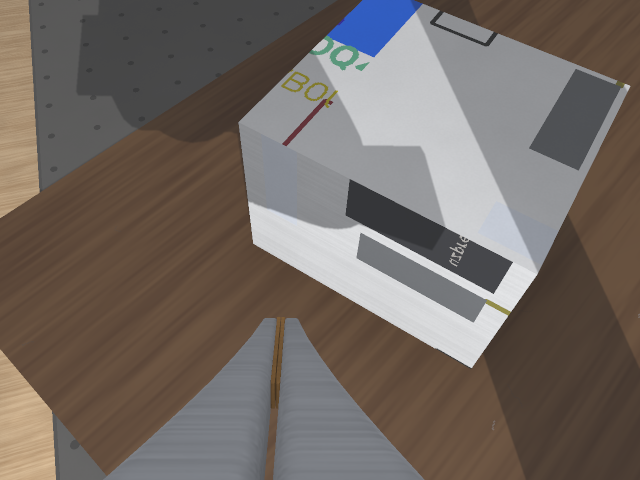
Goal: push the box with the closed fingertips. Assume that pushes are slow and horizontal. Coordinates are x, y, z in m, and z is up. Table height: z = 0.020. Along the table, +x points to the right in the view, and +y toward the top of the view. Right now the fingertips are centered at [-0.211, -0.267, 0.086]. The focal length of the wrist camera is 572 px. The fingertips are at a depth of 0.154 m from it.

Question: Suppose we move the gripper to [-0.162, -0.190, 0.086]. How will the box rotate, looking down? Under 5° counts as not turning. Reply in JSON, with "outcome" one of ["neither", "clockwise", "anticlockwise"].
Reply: {"outcome": "neither"}
